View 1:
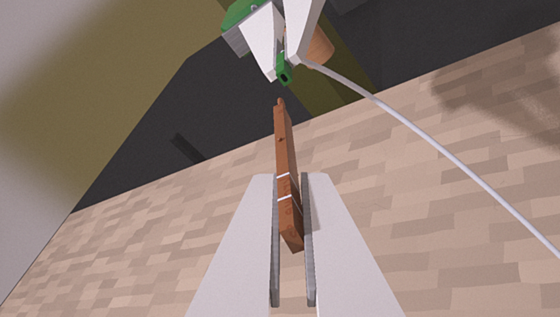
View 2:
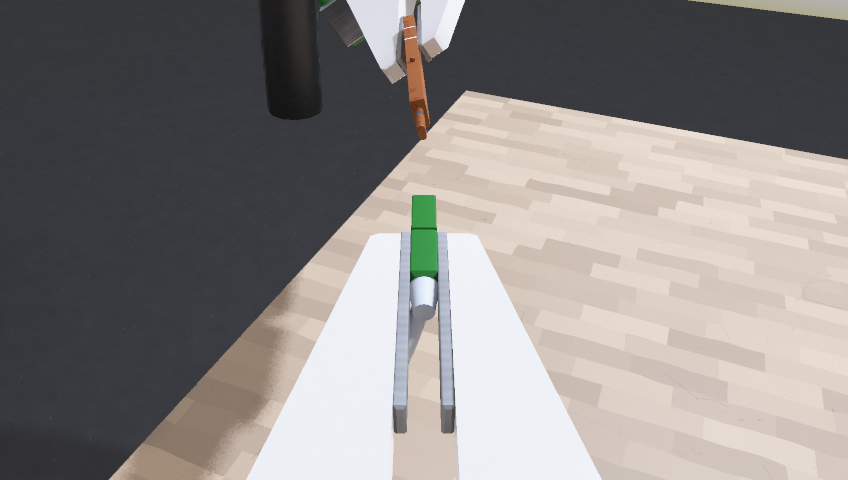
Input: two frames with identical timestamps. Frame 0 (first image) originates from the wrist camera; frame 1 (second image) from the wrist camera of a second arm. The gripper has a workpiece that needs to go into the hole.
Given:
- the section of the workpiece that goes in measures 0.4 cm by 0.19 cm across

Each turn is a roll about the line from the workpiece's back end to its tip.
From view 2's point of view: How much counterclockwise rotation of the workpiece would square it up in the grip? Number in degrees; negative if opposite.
22
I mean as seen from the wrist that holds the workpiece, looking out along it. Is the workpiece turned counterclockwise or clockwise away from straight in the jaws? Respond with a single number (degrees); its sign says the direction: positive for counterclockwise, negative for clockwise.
22
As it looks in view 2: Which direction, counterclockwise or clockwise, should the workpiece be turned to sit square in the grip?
Counterclockwise
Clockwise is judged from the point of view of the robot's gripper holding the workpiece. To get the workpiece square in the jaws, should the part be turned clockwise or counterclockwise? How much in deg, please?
22 degrees clockwise
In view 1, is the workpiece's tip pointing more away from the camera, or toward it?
Away
